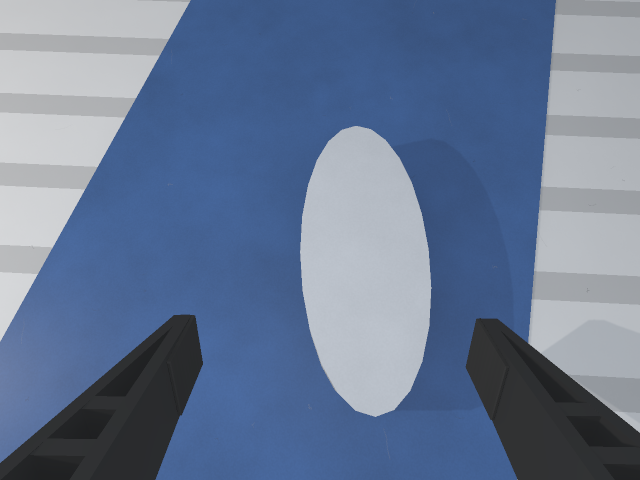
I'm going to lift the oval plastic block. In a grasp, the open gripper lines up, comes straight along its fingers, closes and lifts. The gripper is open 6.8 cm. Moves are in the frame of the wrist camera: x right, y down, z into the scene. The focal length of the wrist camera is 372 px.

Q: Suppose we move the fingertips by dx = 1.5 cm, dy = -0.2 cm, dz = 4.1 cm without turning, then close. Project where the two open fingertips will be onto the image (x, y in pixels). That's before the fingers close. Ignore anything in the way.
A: (277, 304) and (465, 307)

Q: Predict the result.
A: The fingers miss it, and close on air.

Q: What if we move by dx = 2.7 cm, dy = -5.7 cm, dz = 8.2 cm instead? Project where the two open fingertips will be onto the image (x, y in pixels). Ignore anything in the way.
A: (311, 171) and (456, 172)
